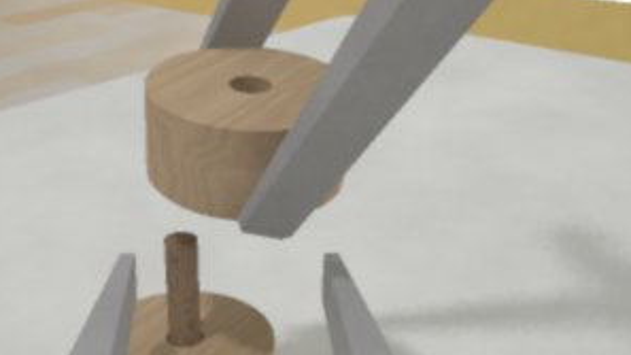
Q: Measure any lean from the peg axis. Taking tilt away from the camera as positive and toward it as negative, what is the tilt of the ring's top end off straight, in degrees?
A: -6°
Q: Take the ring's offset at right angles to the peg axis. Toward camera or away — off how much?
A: 3.4 mm away from the camera.
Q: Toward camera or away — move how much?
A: 3.4 mm toward the camera.
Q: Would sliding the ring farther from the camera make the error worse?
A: Yes
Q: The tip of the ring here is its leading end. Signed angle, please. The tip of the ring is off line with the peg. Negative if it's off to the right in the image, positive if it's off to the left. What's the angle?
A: 2°
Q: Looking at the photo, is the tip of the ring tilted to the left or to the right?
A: To the left.
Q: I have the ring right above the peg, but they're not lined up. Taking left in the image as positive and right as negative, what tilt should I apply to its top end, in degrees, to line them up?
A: 2°
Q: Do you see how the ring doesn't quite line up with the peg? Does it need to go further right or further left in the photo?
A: It needs to go further left.
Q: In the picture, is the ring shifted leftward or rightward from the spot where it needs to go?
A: It's shifted rightward.
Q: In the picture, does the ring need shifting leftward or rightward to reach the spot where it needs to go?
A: It needs shifting leftward.
